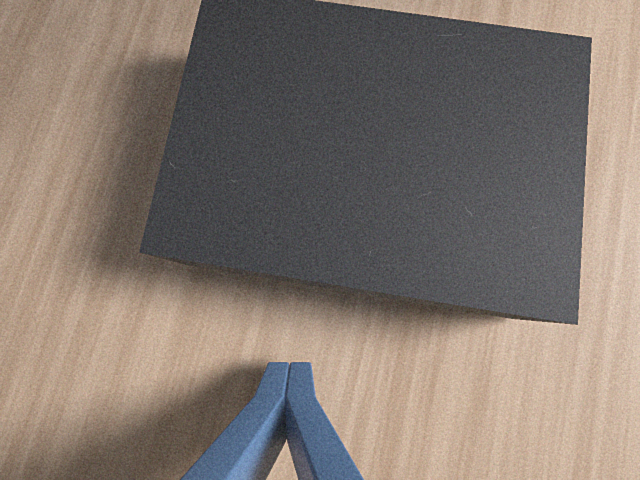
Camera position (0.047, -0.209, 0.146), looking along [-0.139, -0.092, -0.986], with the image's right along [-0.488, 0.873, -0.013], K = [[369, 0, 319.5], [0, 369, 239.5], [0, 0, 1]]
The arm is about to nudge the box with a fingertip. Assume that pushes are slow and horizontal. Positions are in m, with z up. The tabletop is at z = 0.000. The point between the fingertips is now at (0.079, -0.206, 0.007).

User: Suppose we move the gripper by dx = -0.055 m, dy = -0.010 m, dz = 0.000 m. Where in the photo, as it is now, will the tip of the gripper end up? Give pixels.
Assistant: (338, 238)

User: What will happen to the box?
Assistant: It slides along with almost no turn.

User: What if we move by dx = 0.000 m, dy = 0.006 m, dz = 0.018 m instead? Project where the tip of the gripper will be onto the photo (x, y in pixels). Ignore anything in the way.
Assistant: (301, 407)

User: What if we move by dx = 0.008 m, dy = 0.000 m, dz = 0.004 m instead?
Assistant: (278, 409)

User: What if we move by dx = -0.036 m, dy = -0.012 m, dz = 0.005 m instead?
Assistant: (310, 279)
